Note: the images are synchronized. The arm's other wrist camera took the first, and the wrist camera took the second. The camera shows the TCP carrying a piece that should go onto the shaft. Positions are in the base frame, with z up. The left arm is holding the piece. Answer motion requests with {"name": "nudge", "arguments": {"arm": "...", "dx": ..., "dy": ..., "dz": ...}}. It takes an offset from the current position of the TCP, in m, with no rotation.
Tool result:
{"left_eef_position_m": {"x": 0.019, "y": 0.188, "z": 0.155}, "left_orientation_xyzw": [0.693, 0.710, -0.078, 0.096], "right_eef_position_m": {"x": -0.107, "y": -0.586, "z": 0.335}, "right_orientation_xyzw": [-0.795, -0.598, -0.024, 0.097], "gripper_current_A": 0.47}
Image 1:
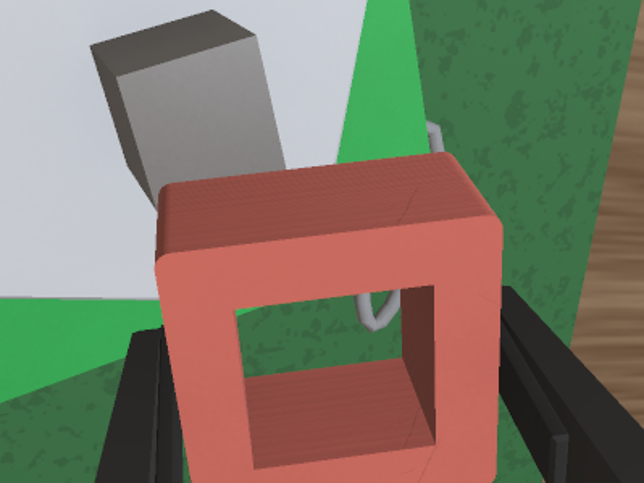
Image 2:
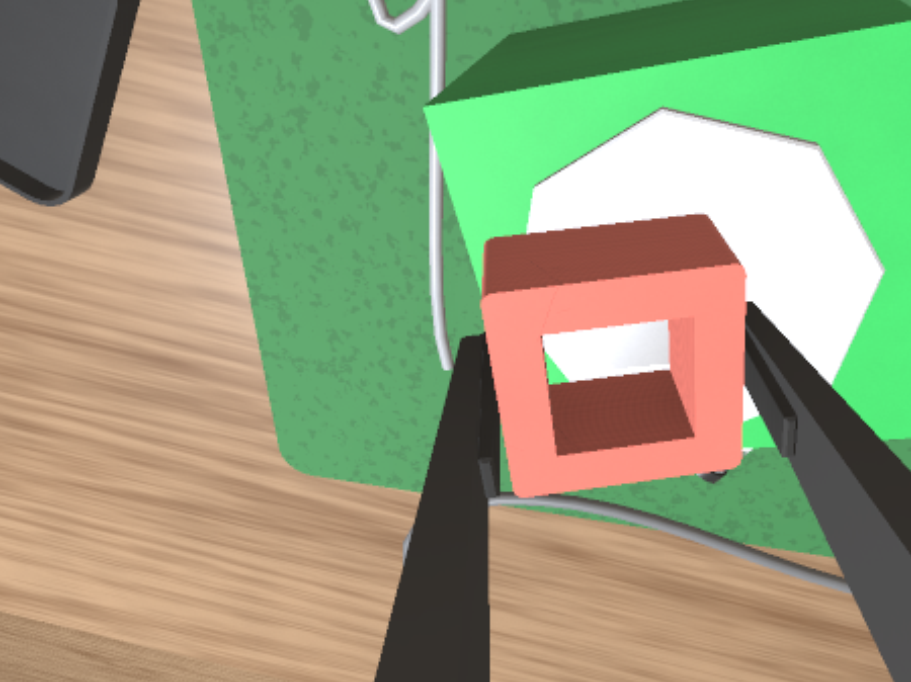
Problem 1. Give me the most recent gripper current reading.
0.47 A
